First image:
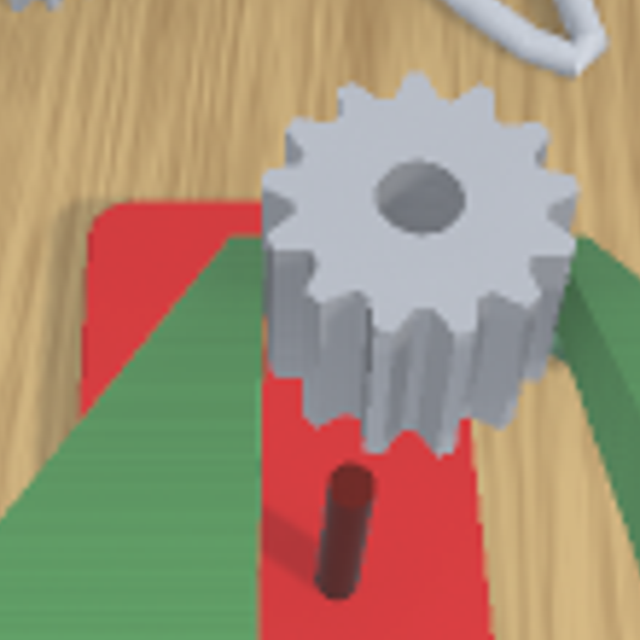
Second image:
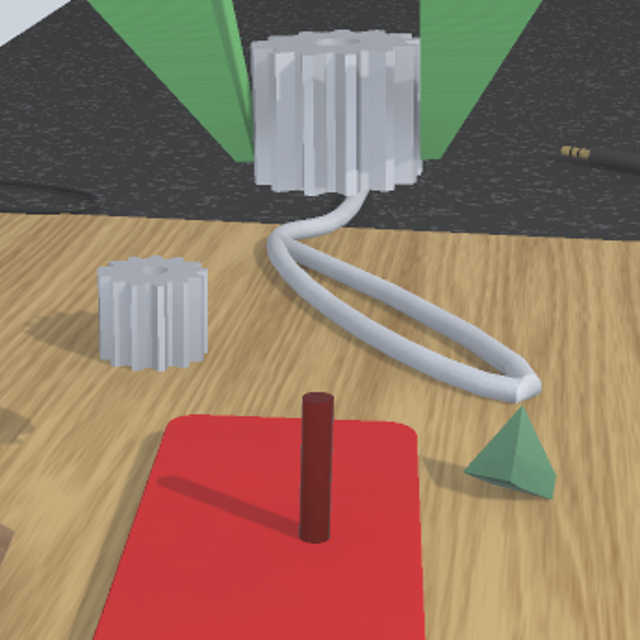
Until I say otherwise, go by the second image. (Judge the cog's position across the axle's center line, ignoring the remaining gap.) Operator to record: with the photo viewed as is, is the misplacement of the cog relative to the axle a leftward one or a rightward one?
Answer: Rightward
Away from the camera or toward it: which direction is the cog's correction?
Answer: Away from the camera.
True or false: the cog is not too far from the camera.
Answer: True
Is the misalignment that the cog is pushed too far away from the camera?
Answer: No
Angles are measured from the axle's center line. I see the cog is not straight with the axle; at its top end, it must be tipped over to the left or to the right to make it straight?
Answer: It must be tipped to the right.
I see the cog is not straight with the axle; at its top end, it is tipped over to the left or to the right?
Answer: It is tipped to the left.
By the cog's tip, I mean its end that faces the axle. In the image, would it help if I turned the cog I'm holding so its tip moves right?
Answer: No
